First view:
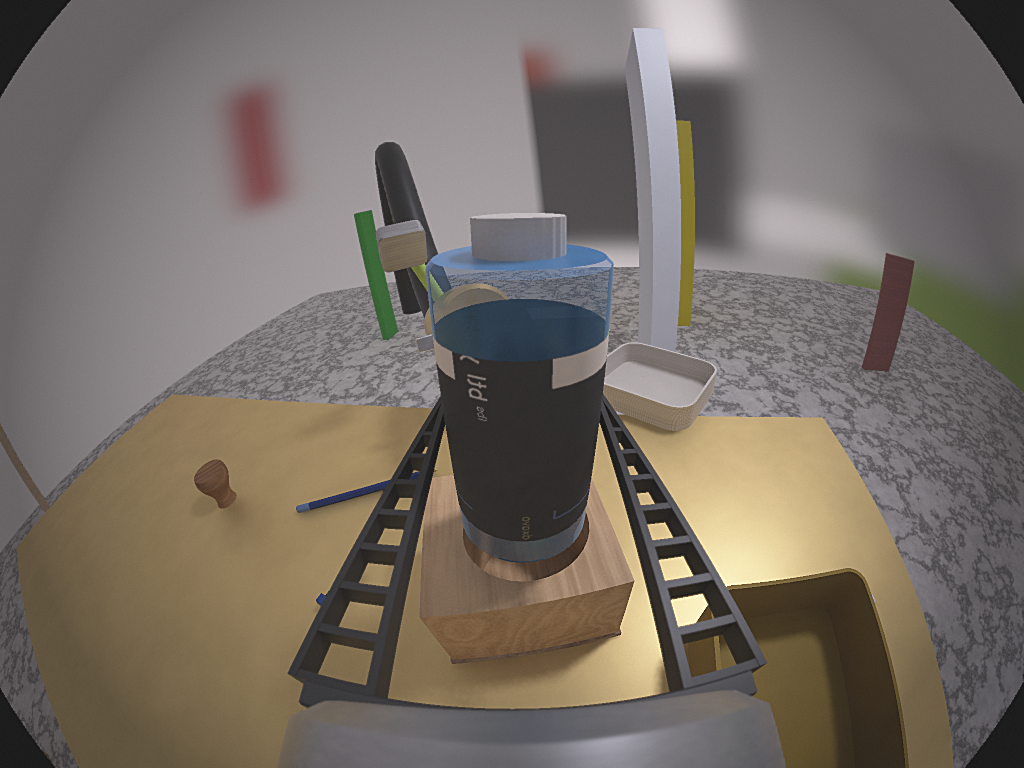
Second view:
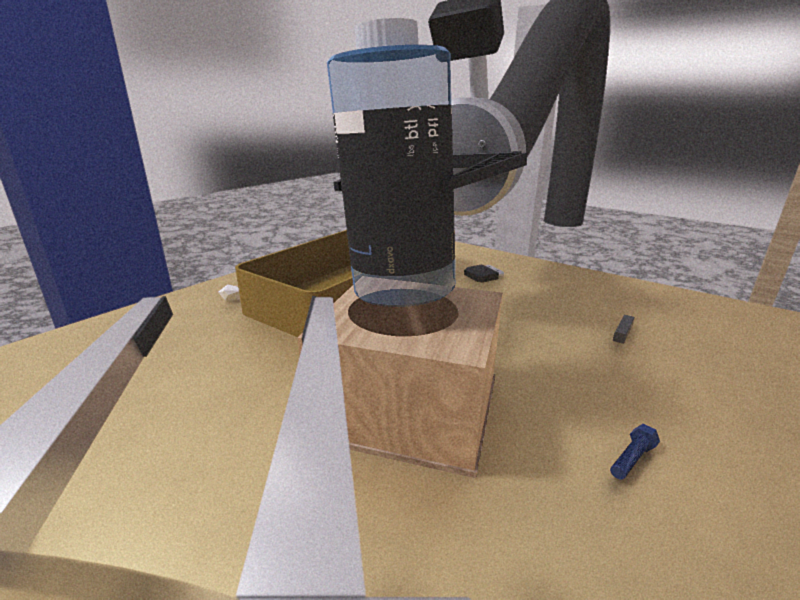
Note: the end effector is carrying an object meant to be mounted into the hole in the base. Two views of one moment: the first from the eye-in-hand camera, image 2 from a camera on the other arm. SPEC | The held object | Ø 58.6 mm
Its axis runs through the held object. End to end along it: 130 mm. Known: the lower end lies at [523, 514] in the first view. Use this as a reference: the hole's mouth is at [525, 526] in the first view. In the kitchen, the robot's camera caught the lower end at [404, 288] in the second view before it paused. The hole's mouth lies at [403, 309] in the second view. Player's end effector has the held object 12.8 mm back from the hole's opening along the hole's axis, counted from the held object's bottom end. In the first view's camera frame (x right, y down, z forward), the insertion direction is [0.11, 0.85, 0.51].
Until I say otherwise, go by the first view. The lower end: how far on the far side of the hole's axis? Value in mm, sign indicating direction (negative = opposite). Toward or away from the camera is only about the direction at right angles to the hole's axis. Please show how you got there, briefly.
The first view: lower end at [523, 514], hole at [525, 526]
The second view: lower end at [404, 288], hole at [403, 309]
Let g be the gap along the axis, d the offset away from the first view's camera, and s the offset to the right in the first view
s ≈ -0.2 mm
In the first view it looks 6.3 mm out along the axis: 0.62 g + 0.78 d = 6.3
In the second view it looks 12.5 mm out along the axis: 0.9 g - 0.41 d + 0.14 s = 12.5
Solving: g = 12.9 mm, d = -2.2 mm
Answer: -2.2

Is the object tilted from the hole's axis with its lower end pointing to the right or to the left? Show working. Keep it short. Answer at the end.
Lower end at [523, 514]
50 mm back along its center line: [522, 431]
If it were straight, that would be at [511, 432]
The difference has a component of 10.8 px to the right
At about 2.54 px/mm, that's 10.8 / 2.54 = 4.3 mm
Its upper end leans asin(4.3 / 50) = 5° that way, so its lower end points to the left
Answer: left
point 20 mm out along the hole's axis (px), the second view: [403, 278]
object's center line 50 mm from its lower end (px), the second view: [398, 200]
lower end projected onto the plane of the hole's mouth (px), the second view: [404, 308]
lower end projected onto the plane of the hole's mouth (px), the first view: [525, 530]

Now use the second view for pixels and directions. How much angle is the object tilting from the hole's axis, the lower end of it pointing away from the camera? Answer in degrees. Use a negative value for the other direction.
-2

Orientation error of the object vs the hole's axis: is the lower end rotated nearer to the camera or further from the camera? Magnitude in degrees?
nearer, 2°
